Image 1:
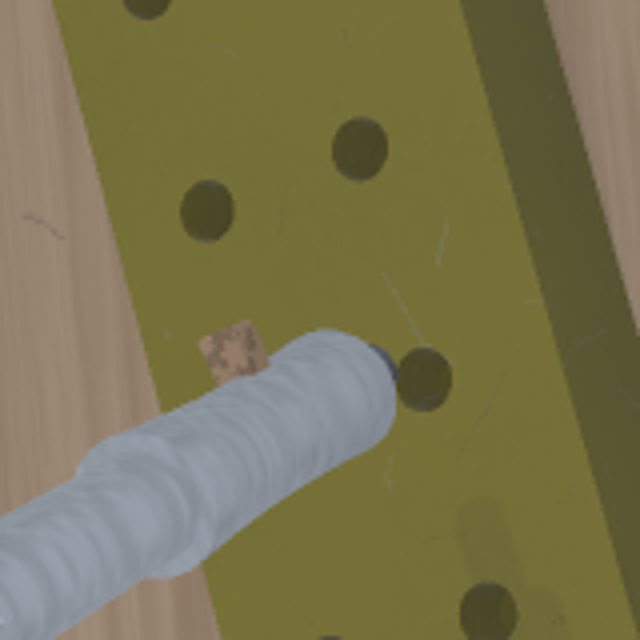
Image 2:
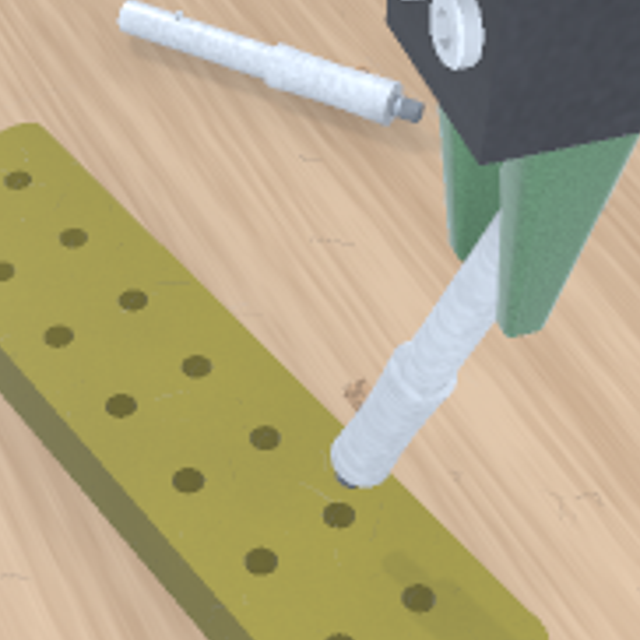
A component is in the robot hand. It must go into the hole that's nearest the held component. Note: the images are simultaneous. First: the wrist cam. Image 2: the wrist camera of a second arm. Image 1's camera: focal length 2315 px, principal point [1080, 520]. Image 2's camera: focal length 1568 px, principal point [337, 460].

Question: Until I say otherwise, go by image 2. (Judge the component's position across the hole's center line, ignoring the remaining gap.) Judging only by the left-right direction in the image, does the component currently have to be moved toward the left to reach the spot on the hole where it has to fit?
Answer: Yes
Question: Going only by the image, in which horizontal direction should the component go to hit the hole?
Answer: Leftward
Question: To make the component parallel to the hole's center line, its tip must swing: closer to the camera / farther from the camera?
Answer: Closer
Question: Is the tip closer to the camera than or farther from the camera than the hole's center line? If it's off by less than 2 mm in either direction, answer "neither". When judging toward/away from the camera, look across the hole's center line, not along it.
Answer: neither
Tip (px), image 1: [369, 372]
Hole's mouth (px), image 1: [423, 380]
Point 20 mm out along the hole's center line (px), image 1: [222, 358]
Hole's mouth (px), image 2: [339, 515]
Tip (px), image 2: [349, 475]
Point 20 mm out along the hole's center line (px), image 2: [345, 407]
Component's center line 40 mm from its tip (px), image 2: [467, 309]
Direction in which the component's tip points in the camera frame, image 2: [-0.29, 0.42, 0.86]
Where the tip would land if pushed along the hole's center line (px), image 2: [346, 513]
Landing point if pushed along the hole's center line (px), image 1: [437, 379]
